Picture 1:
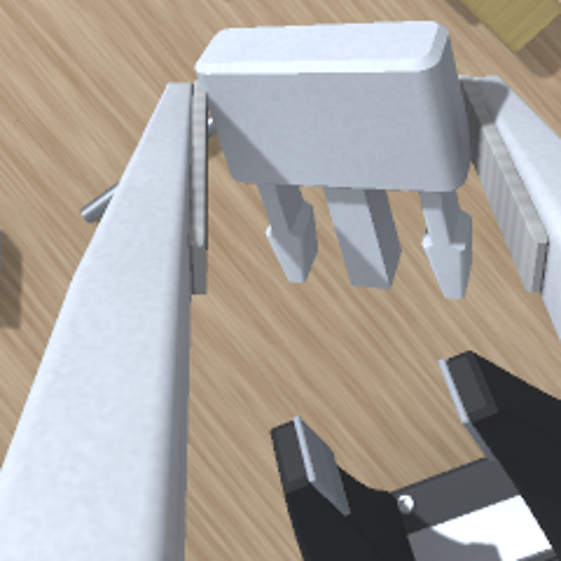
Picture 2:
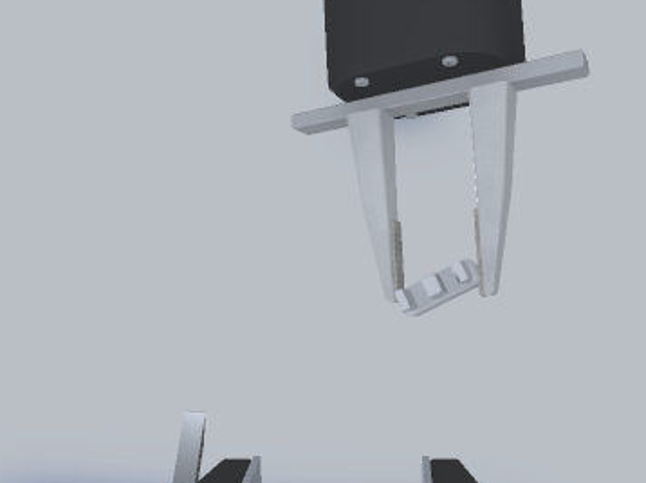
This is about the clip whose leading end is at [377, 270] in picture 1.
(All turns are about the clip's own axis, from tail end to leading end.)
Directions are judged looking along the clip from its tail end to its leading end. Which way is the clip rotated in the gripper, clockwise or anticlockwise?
Clockwise
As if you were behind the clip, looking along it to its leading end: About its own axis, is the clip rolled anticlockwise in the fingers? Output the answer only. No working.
No
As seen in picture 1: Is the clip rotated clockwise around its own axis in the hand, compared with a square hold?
Yes
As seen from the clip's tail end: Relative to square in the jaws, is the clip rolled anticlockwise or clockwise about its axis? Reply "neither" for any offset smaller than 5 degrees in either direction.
Clockwise
